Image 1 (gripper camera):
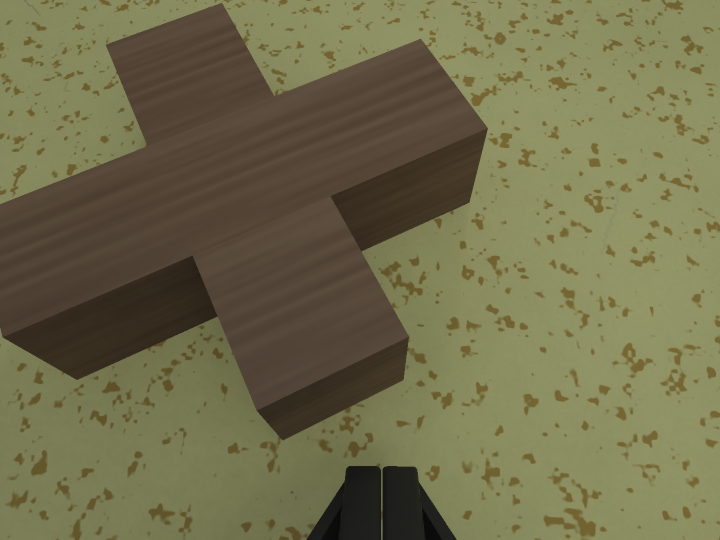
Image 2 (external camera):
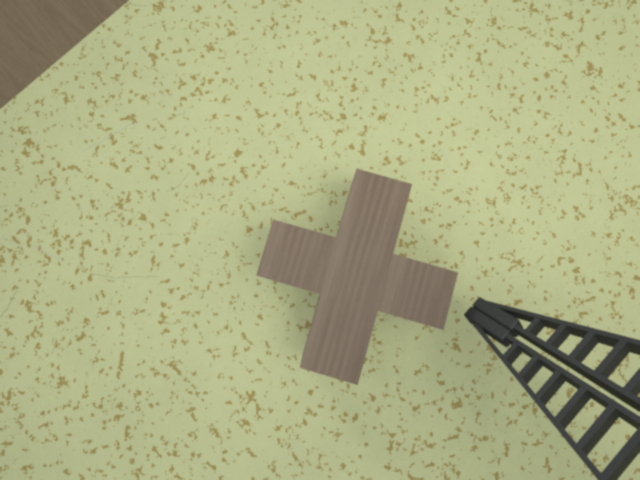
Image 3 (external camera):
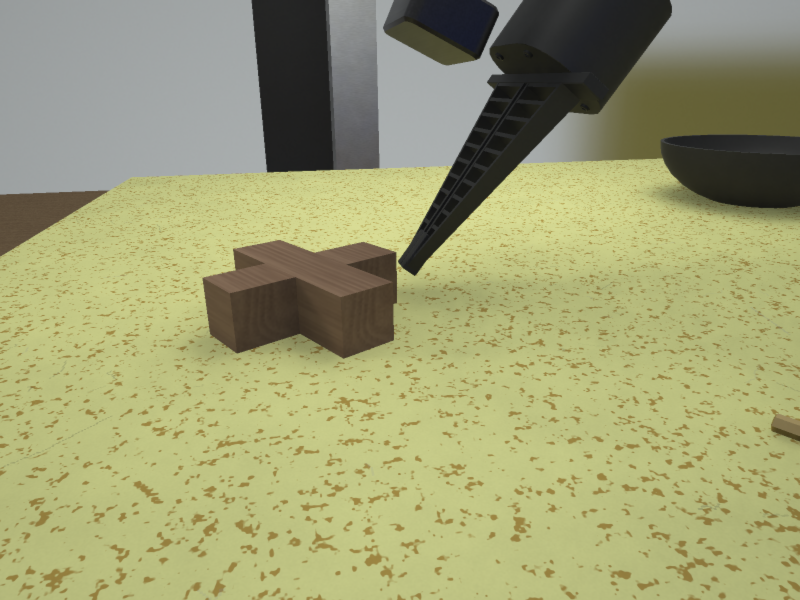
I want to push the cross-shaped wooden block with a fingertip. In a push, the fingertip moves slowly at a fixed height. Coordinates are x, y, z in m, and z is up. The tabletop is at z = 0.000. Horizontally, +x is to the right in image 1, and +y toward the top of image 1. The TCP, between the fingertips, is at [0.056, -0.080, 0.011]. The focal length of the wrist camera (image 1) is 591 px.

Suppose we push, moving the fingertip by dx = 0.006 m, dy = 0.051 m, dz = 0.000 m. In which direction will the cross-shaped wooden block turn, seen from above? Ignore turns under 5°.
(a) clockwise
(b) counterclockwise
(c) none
b

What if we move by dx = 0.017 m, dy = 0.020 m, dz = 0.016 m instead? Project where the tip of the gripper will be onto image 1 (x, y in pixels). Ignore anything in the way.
[484, 348]

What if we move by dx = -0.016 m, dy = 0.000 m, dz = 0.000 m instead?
[287, 489]

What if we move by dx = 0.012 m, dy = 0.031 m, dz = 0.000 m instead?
[442, 317]
